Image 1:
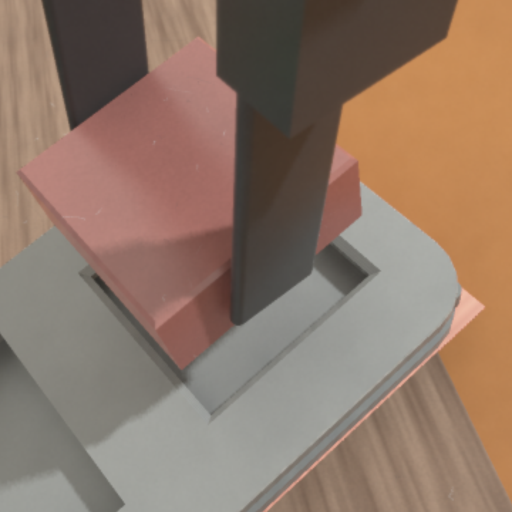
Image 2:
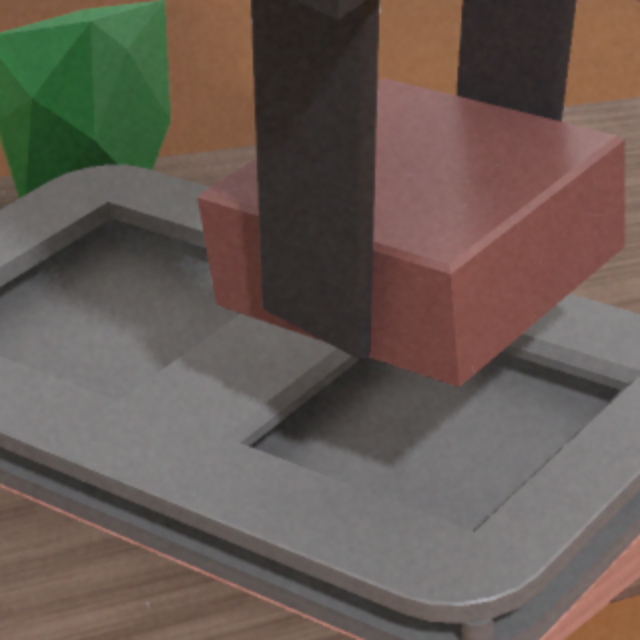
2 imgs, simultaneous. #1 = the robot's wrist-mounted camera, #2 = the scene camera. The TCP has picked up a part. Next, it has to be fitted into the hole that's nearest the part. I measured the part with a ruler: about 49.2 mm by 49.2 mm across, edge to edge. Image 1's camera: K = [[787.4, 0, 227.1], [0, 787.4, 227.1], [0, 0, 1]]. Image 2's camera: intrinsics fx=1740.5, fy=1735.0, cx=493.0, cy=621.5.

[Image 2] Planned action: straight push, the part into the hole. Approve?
Yes. It's lined up and straight, so slide it straight in.
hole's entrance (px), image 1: [223, 272]
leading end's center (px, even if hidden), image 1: [201, 220]
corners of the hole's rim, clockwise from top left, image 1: [88, 272], [235, 155], [369, 271], [209, 412]
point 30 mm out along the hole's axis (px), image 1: [196, 207]
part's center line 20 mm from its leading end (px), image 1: [179, 168]
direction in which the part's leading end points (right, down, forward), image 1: [0.18, 0.51, 0.84]
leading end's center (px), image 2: [423, 280]
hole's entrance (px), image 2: [435, 403]
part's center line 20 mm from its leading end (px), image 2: [414, 171]
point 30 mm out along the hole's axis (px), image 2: [422, 253]
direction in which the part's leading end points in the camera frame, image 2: [0.05, 0.75, 0.66]
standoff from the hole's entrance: 24.8 mm
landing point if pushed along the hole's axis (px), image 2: [434, 403]
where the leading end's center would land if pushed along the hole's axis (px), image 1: [222, 272]
